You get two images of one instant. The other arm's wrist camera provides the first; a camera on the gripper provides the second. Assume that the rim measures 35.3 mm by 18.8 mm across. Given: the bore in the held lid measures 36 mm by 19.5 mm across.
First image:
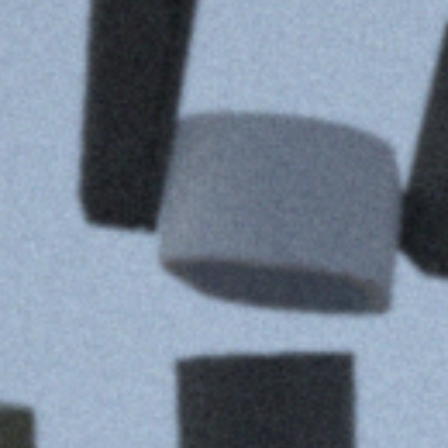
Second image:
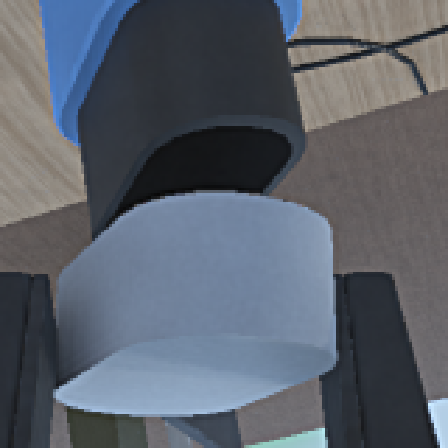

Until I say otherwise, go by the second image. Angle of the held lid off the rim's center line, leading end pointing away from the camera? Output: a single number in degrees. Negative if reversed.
-2.6
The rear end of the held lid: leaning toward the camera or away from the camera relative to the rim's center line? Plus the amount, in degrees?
Away, 2.6°
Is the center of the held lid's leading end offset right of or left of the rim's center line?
Left
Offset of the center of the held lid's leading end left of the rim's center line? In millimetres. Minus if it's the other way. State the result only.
2.0
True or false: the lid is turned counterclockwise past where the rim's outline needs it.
False
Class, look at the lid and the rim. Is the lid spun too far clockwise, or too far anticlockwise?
clockwise
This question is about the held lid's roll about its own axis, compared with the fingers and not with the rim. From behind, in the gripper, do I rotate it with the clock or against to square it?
against
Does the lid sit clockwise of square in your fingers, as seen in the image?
Yes
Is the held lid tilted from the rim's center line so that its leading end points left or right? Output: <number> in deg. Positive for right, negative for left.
8.8
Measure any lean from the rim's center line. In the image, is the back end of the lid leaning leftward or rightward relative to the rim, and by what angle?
Leftward, 8.8°
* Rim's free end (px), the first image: (270, 355)
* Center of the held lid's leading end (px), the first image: (282, 291)
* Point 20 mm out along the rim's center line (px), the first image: (265, 173)
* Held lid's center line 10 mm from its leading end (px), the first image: (291, 202)
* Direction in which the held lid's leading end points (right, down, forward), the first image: [-0.10, 1.00, -0.01]
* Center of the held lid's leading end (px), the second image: (185, 258)
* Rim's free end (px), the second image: (193, 196)
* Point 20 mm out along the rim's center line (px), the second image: (220, 359)
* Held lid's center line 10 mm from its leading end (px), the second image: (185, 343)
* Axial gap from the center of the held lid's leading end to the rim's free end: 7.1 mm
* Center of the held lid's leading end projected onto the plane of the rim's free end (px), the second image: (176, 203)
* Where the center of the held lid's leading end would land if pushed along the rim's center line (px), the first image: (284, 354)
